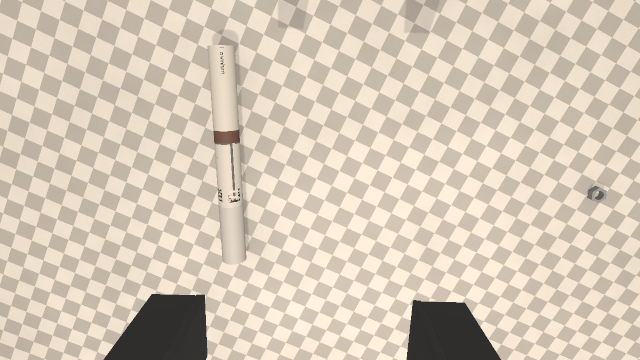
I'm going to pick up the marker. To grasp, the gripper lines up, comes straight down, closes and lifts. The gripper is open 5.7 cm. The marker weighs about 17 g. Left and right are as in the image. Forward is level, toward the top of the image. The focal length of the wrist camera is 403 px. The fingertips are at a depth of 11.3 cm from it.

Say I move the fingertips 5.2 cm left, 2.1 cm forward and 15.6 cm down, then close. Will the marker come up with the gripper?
Yes

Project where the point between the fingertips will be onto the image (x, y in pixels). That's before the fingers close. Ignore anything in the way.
[230, 149]

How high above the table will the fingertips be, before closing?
0.8 cm

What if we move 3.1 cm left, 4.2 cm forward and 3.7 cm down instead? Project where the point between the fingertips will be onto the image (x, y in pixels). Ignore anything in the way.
[218, 155]
